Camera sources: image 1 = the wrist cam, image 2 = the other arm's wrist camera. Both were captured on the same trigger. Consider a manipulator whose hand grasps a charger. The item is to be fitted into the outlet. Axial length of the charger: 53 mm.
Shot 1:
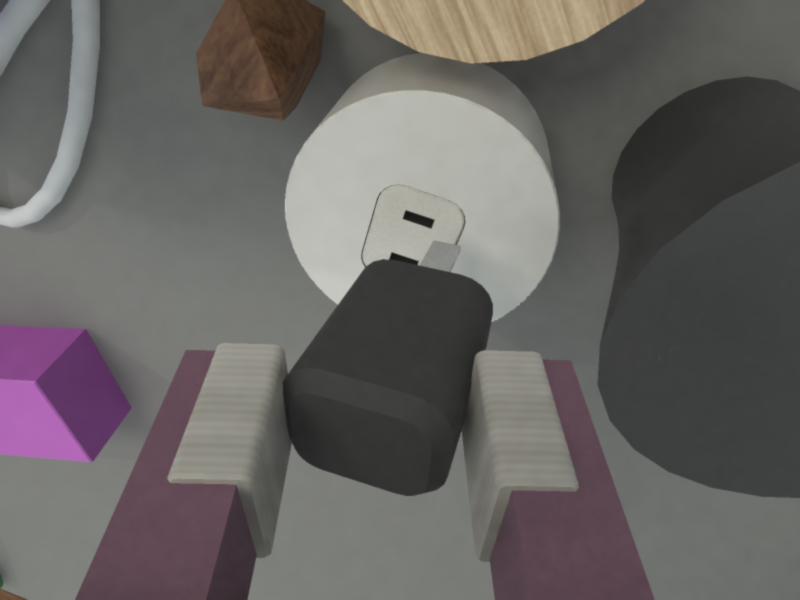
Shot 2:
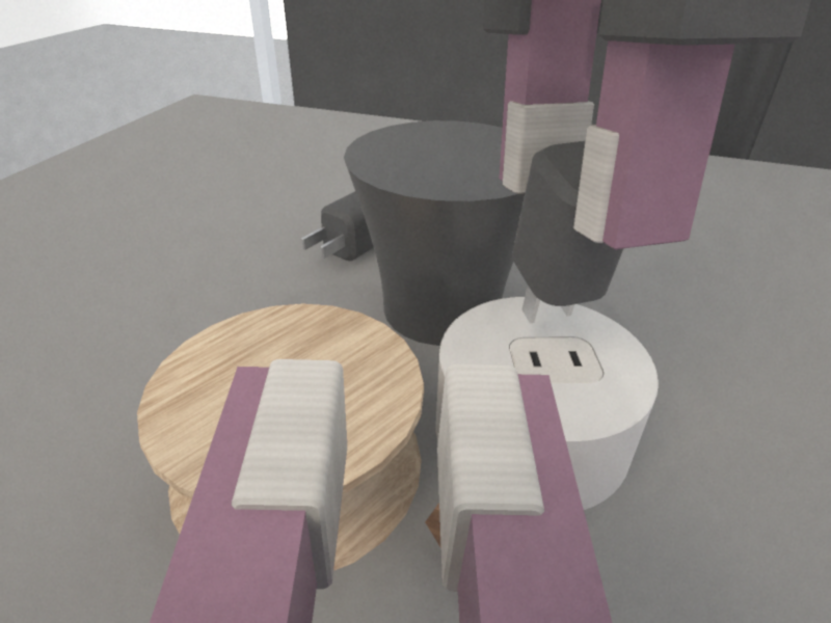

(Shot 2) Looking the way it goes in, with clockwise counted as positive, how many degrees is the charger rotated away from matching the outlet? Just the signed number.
-14

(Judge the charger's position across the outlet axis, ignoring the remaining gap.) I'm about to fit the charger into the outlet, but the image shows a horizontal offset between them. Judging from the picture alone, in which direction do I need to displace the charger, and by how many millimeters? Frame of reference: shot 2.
Right, 5.6 mm.

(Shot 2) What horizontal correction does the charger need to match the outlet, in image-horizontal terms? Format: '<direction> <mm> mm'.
right 5.6 mm

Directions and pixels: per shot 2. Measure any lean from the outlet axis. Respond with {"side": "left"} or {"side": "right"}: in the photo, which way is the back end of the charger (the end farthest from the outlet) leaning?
{"side": "right"}

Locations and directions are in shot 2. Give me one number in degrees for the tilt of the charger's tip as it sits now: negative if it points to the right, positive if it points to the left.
+4°

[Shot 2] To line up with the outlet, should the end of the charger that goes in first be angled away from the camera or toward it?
toward

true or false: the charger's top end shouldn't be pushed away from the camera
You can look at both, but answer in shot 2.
false

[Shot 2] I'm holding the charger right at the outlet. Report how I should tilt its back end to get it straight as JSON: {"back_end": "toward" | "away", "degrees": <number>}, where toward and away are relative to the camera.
{"back_end": "away", "degrees": 9}

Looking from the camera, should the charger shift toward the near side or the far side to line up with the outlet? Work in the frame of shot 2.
Near side

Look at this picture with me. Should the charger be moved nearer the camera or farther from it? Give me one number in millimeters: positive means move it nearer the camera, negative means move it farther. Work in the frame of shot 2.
+7.5 mm

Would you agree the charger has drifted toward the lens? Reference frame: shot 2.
No
